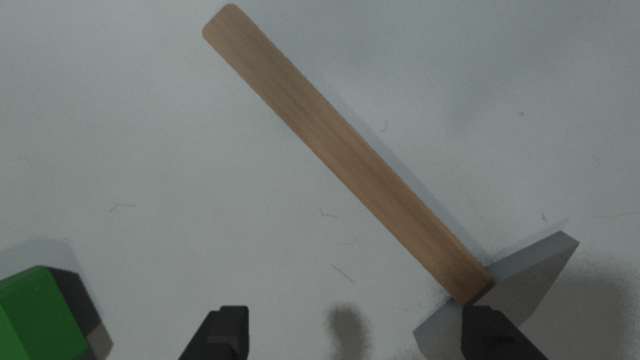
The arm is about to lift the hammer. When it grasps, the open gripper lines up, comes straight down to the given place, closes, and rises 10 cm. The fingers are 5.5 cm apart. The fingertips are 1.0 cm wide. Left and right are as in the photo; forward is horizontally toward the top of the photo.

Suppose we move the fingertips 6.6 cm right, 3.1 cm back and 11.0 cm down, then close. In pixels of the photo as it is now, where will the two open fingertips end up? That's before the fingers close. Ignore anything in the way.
(424, 295) and (547, 295)

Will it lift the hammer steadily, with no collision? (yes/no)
yes
